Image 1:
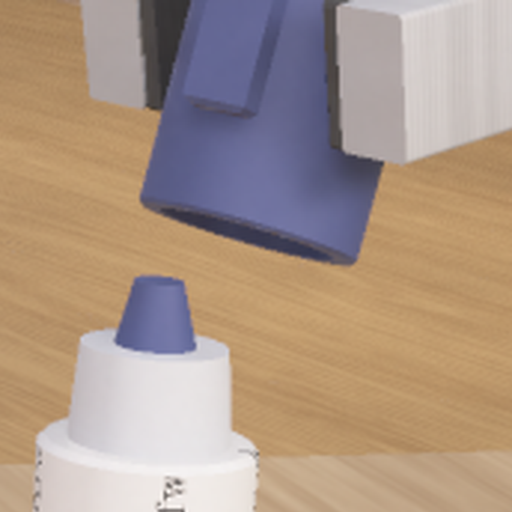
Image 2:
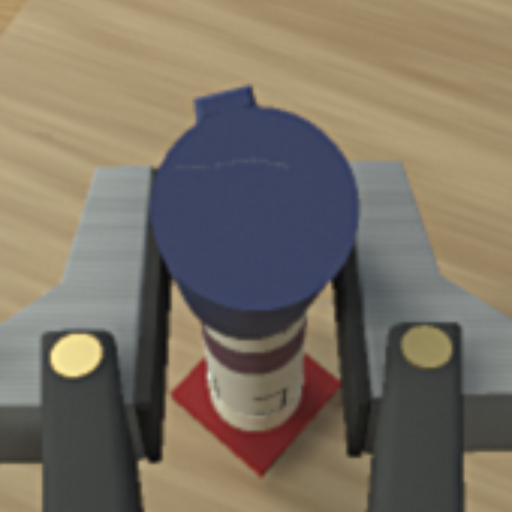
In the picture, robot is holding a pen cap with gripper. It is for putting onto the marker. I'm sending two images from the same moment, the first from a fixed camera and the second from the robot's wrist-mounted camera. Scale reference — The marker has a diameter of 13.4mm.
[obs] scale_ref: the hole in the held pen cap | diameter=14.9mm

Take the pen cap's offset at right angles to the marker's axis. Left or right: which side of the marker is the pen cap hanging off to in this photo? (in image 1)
right

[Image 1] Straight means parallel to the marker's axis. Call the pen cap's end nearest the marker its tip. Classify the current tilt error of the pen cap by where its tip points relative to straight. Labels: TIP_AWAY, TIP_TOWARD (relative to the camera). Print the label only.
TIP_TOWARD

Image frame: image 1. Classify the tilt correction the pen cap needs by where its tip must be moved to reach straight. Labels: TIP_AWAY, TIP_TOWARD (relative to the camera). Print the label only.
TIP_AWAY

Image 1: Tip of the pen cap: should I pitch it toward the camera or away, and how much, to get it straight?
Away, 14°

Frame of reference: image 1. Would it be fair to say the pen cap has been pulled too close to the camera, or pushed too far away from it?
pushed

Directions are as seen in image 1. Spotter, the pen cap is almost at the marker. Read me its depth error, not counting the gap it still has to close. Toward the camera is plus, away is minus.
-6.8 mm

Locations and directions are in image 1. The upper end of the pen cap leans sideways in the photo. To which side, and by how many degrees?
Right, 11°

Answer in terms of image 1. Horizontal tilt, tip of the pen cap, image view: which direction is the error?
Left
